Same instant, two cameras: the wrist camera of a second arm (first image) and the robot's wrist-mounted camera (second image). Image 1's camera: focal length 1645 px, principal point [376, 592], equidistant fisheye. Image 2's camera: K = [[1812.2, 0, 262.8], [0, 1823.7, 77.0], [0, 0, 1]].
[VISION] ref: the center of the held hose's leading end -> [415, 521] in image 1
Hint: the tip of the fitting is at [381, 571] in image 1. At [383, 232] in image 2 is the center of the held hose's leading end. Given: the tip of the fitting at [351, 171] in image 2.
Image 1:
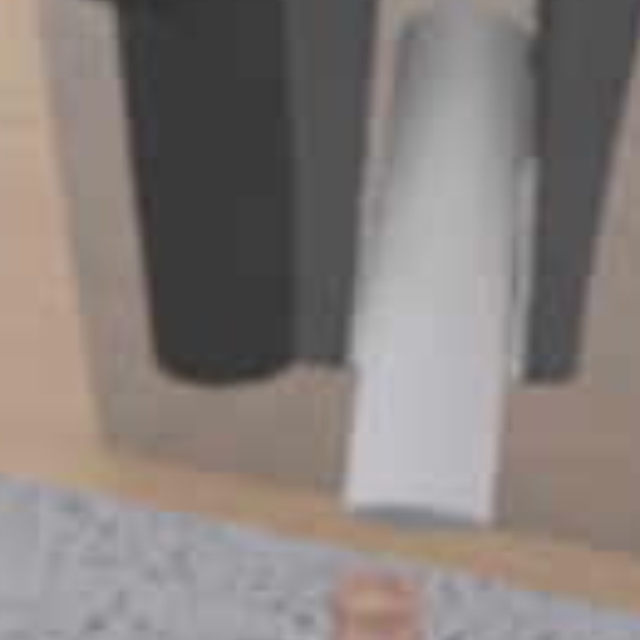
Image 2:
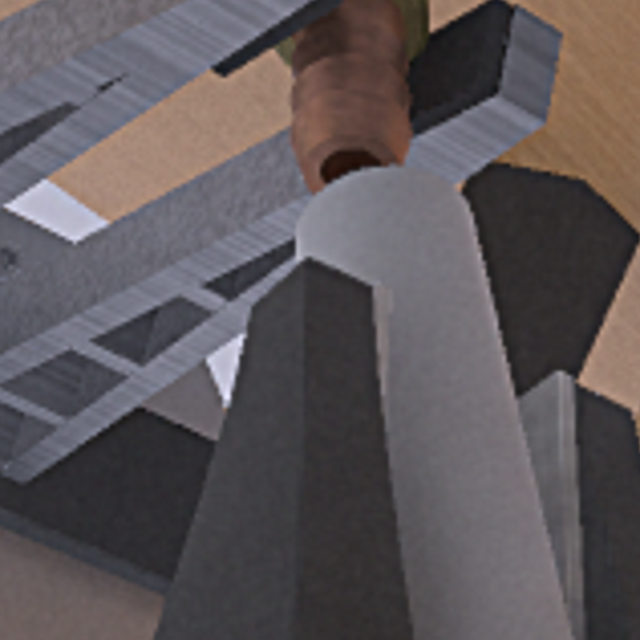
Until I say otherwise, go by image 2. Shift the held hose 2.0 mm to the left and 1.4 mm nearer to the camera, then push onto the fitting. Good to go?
Not yet. Tilt the held hose's tail end 5 degrees to the left and 4 degrees further from the camera, pivoting on its leading end. Then make that move, and guide it straight on.
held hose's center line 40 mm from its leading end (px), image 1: [464, 61]
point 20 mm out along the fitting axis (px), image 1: [399, 320]
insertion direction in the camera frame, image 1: [-0.07, 1.00, -0.02]
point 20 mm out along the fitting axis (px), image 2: [355, 418]
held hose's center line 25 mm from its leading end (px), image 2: [439, 551]
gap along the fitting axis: 4.2 mm
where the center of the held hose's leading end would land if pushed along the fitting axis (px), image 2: [382, 186]
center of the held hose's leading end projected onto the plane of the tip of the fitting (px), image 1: [412, 574]
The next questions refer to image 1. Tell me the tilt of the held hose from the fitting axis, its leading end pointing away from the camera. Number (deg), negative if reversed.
-6
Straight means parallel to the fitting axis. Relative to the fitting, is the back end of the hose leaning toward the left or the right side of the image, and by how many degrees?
Toward the right side, 2 degrees
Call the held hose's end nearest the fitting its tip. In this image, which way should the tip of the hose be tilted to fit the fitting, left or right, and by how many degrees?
Right, 2 degrees
